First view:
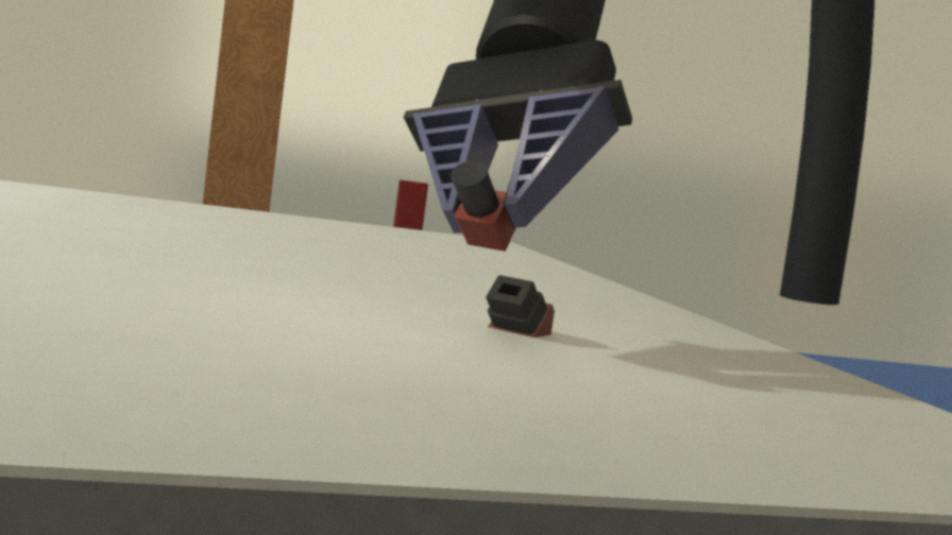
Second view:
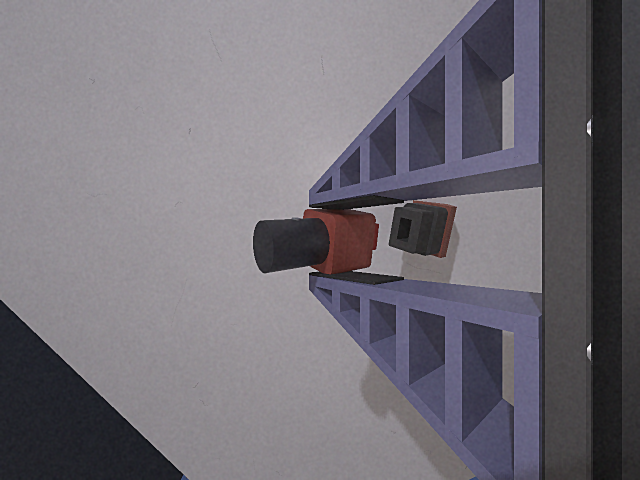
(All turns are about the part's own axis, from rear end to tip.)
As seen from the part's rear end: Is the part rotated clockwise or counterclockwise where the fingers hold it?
clockwise
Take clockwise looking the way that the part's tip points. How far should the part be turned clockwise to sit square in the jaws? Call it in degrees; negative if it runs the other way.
-13
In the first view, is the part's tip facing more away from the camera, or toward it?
away
